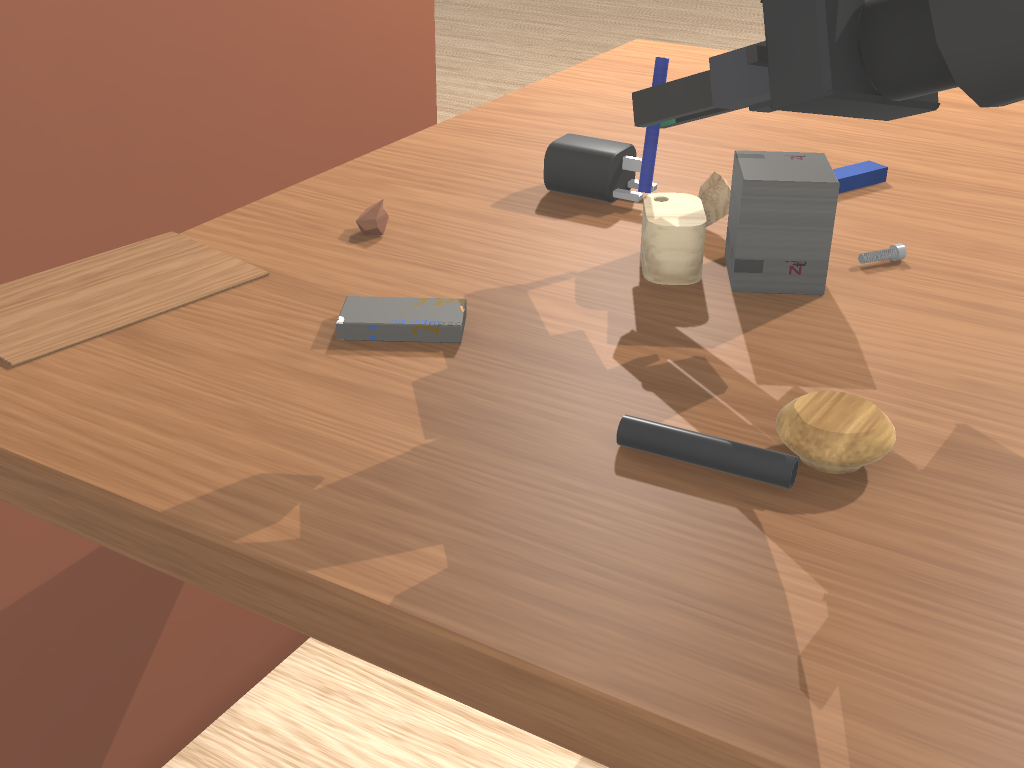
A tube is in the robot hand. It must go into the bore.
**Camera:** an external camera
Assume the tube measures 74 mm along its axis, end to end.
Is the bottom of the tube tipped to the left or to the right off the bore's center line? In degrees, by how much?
left, 4°
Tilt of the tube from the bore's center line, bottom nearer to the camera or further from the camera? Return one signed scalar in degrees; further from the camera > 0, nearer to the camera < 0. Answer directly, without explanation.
-14
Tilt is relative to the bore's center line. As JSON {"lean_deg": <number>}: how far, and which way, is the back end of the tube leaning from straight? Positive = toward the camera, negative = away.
{"lean_deg": -14}
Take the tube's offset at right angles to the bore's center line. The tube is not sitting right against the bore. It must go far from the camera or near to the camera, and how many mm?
Near to the camera, by 3.7 mm.
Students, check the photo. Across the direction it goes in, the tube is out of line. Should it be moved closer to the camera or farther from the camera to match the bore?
Closer
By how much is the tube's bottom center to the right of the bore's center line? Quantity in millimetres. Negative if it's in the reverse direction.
-9.4
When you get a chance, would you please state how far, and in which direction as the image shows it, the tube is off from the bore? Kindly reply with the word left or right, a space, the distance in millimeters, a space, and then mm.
left 9.4 mm
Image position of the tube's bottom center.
x=644, y=192
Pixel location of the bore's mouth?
x=660, y=199
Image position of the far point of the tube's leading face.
x=644, y=191
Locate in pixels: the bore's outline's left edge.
x=653, y=198
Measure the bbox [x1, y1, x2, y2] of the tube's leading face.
[637, 191, 651, 193]
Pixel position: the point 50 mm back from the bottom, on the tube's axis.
x=656, y=102
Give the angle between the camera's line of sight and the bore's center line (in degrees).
71°
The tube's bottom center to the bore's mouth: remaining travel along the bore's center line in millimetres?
2.4 mm
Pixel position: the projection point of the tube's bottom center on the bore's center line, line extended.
x=660, y=195
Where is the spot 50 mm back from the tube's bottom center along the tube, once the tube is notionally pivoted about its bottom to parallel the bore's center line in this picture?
x=649, y=104
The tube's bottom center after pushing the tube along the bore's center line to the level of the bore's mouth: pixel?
x=644, y=196
